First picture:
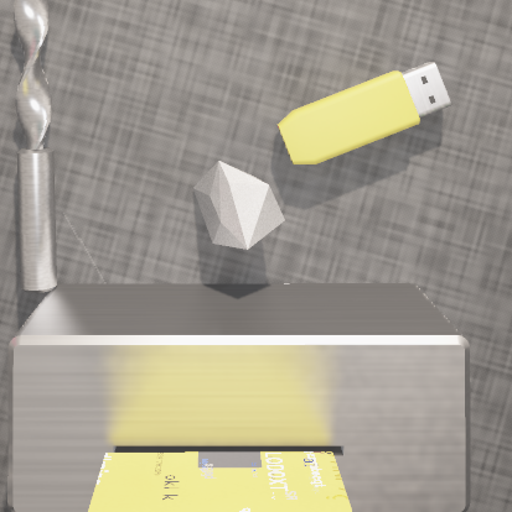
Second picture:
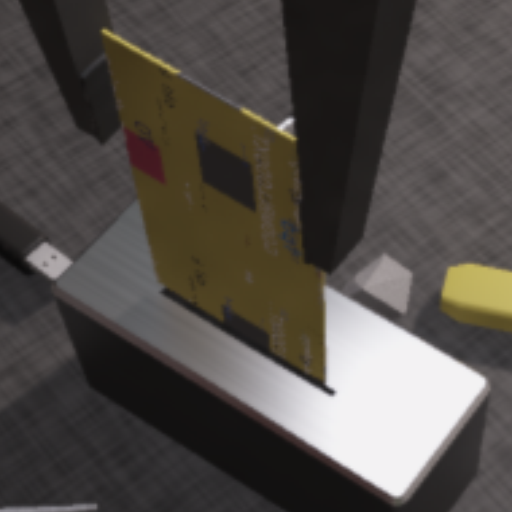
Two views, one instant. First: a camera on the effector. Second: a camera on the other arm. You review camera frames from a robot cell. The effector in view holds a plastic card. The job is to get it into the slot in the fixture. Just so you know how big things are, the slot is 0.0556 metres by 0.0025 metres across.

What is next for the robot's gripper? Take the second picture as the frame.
Move the plastic card 1 mm to the right and 2 mm toward the viewer. Then push it straight in.
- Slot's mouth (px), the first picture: [228, 451]
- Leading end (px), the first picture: [219, 453]
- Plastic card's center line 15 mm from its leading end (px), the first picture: [219, 484]
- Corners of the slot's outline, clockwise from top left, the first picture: [113, 446], [343, 445], [343, 456], [113, 456]
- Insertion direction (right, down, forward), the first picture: [0.00, 0.01, 1.00]
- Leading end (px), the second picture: [240, 331]
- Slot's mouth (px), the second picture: [247, 341]
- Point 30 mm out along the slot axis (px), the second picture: [236, 273]
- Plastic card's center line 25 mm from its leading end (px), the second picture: [233, 273]
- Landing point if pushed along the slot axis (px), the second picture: [241, 336]
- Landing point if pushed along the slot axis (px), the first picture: [219, 449]
